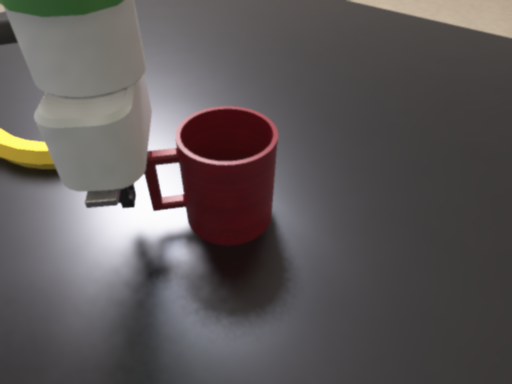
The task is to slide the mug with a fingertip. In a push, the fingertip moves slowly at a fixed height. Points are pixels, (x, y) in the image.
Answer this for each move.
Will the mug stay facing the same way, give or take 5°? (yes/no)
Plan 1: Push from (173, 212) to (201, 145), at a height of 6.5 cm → no
